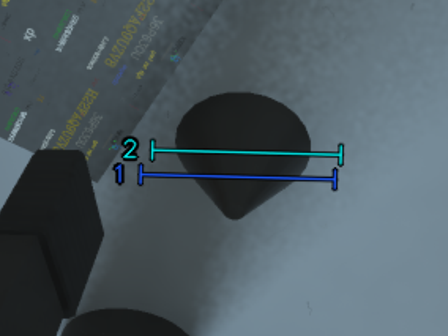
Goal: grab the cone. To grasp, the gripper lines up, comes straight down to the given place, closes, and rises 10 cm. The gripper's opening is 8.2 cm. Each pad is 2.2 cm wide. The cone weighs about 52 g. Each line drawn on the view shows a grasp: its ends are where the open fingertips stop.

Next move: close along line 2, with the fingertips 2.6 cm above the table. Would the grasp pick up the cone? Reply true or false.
false
